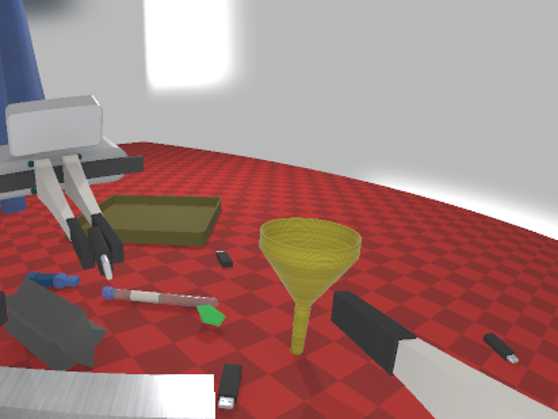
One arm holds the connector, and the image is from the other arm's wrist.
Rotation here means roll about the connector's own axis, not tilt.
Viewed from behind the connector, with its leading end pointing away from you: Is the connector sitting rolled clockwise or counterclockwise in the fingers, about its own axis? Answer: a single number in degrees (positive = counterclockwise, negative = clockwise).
-6

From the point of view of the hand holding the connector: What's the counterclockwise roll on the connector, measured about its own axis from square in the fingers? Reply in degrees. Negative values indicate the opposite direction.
-6
